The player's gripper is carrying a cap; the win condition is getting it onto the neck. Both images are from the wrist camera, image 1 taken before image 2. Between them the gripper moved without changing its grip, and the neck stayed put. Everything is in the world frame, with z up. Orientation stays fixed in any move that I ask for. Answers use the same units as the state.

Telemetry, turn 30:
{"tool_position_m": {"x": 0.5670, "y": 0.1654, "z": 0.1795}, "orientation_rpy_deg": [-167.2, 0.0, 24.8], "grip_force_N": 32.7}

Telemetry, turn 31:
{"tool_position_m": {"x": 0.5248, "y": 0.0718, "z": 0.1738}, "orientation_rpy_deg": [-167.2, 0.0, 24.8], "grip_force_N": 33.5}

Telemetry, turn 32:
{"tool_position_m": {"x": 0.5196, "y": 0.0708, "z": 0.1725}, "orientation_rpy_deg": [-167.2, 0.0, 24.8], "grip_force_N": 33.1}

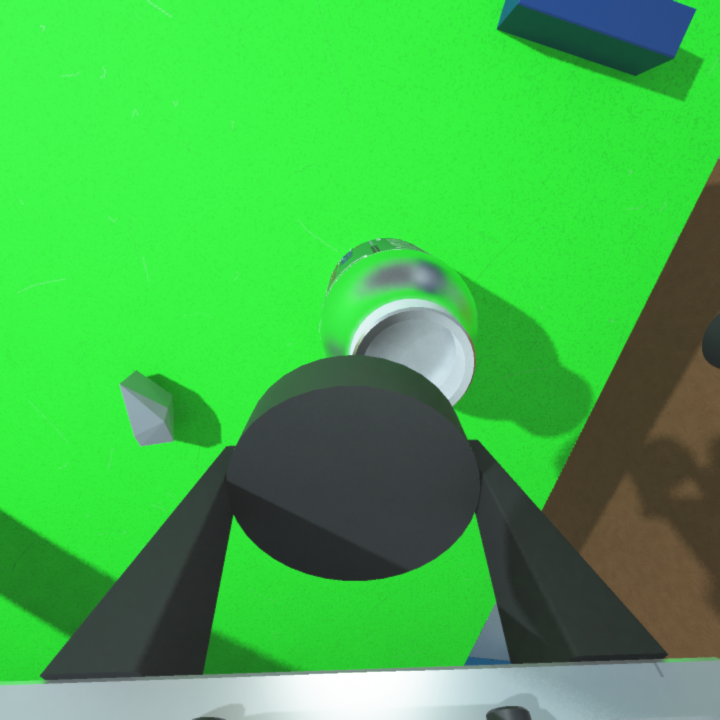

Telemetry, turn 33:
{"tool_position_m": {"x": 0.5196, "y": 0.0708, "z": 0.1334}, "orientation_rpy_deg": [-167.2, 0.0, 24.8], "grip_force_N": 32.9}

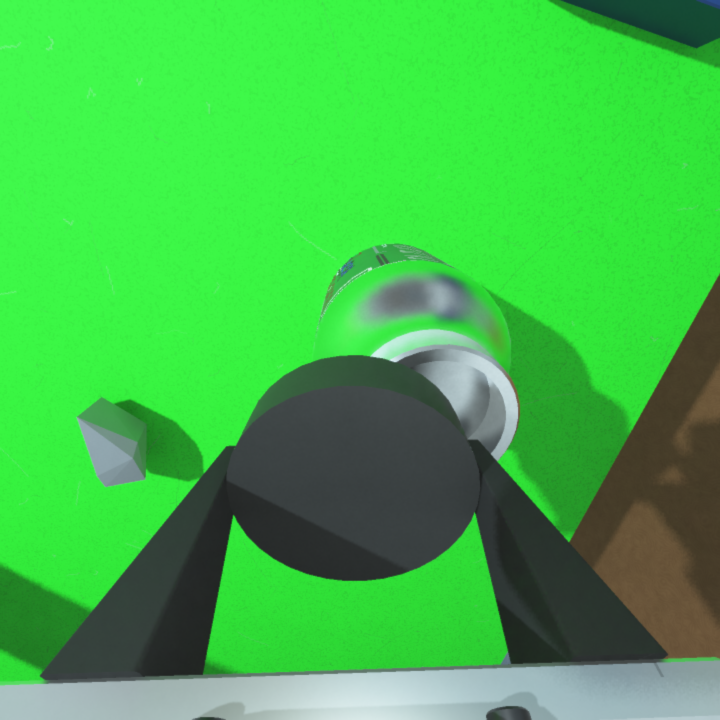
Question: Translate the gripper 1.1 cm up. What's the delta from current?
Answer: {"x": 0.0000, "y": 0.0000, "z": 0.0110}

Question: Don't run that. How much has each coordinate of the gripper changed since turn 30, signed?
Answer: {"x": -0.0474, "y": -0.0946, "z": -0.0461}
